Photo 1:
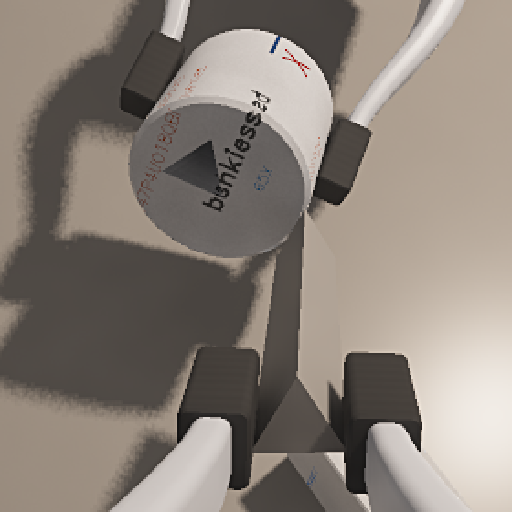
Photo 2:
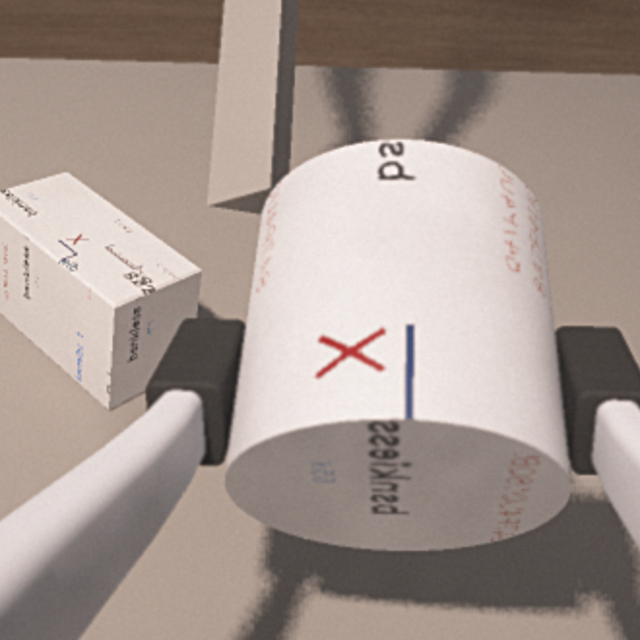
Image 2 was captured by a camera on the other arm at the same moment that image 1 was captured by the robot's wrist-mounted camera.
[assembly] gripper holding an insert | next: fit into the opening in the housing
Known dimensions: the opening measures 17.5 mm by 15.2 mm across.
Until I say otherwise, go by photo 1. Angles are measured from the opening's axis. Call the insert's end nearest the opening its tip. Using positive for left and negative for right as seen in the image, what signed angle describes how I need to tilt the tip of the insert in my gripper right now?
-2°

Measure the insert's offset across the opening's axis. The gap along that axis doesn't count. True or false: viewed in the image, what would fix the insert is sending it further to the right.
False

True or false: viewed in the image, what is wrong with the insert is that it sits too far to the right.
True

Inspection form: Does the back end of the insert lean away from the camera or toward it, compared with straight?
The back end leans 18° toward the camera.

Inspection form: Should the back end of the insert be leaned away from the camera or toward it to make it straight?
The back end should be leaned 18° away from the camera.

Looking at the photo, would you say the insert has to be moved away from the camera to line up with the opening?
No

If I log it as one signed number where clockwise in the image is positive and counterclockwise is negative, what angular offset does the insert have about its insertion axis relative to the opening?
-25°
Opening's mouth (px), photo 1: (198, 169)
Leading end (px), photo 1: (305, 241)
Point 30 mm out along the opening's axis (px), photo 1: (165, 233)
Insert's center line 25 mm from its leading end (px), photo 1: (304, 274)
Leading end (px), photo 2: (254, 204)
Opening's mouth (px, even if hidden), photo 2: (436, 225)
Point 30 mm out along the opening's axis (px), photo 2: (434, 104)
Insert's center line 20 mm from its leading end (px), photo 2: (261, 106)
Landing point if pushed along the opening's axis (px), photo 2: (250, 231)
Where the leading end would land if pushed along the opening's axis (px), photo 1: (308, 228)

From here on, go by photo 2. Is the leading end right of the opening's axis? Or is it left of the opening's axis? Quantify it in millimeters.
Left, 32.4 mm

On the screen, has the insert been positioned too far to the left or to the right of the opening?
It has been positioned too far to the left.
